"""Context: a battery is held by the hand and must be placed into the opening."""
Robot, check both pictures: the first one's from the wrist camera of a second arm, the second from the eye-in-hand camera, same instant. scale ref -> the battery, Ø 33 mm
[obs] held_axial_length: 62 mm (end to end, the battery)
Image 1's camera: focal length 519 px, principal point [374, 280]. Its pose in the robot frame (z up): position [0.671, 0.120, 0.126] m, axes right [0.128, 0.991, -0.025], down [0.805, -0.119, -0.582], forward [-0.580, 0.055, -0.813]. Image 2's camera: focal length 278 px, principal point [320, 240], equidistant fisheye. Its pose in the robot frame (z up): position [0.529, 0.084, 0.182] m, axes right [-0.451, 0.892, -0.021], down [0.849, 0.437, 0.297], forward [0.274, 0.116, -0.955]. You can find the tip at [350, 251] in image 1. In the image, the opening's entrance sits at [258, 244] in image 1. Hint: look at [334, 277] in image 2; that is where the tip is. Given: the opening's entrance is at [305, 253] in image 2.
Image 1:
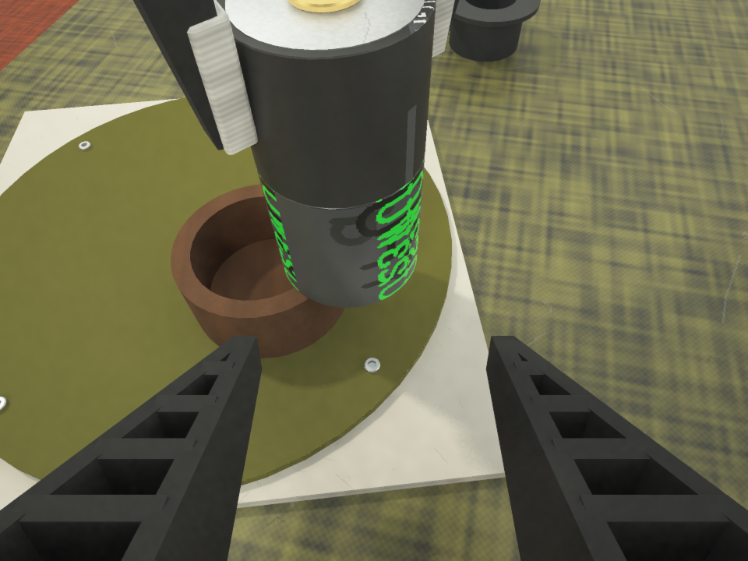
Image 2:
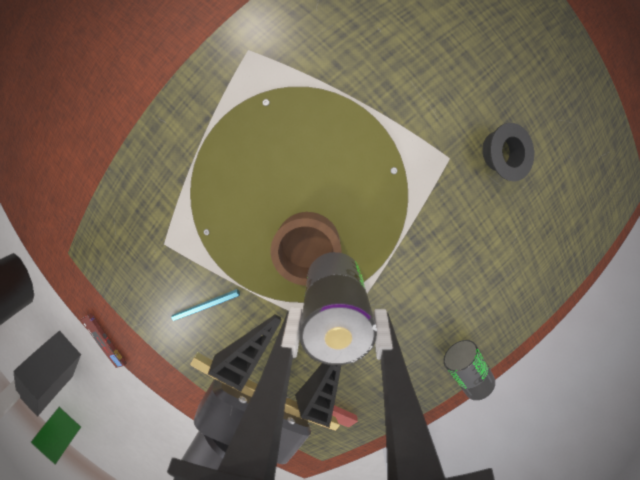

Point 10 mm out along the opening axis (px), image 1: [249, 217]
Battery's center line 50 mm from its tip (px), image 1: [331, 62]
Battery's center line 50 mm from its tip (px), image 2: [337, 323]
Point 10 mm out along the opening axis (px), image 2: [304, 259]
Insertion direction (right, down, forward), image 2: [0.02, -0.30, 0.95]
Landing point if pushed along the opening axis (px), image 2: [334, 277]
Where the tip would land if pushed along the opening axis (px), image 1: [350, 252]
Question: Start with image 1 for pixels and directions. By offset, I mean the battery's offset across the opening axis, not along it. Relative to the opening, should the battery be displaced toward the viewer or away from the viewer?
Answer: Away from the viewer
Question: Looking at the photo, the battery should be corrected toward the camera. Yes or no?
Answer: No
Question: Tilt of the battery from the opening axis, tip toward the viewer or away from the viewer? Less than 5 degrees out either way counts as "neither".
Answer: neither
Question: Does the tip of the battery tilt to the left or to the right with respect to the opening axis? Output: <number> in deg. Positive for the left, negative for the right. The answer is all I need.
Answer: 0
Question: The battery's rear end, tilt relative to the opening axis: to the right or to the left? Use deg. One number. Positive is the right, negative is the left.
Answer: 0
